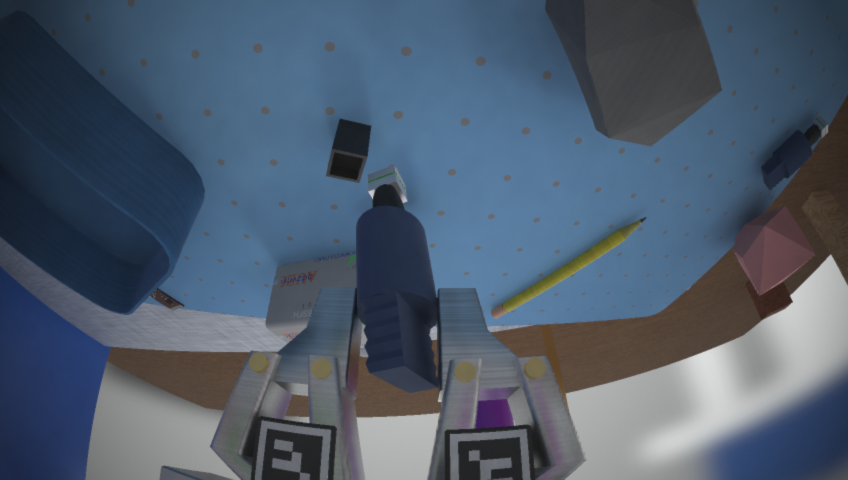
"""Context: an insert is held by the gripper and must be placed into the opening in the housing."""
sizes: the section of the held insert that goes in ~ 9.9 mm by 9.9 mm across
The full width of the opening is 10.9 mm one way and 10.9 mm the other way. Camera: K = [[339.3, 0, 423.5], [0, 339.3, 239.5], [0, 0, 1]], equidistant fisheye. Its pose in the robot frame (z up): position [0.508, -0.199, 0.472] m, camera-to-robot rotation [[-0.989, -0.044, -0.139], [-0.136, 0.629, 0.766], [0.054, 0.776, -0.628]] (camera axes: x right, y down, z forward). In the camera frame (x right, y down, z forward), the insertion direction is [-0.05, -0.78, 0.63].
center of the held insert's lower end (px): [386, 179]
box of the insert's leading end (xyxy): [368, 164, 404, 192]
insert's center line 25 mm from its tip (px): [391, 233]
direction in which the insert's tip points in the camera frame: [-0.13, -0.77, 0.62]
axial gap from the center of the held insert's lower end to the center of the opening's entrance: 0.86 cm
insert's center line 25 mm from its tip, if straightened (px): [384, 233]
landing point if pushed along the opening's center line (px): [387, 164]
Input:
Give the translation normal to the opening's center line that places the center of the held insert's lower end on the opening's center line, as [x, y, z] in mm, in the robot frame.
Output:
[15.3, 2.2, 0.0]
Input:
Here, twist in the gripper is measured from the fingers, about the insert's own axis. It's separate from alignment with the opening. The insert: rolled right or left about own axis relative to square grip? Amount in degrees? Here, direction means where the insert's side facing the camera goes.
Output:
18.9 degrees left
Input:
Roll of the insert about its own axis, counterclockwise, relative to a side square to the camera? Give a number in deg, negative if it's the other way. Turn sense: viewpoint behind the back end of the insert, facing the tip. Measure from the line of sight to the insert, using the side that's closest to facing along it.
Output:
+19.7
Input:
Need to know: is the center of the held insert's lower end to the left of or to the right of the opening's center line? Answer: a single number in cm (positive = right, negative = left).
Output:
+1.51
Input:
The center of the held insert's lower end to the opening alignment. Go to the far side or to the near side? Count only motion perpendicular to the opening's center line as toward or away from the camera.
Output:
far side
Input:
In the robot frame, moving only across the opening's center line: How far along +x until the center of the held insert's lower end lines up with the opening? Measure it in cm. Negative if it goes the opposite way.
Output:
+1.53
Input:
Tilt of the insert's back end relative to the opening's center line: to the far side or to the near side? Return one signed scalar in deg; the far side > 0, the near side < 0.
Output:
-1.0
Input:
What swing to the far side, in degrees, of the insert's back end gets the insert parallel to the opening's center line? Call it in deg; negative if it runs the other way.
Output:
+1.0
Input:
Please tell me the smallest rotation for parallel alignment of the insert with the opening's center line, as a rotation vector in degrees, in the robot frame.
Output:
[-1, 4, 0]
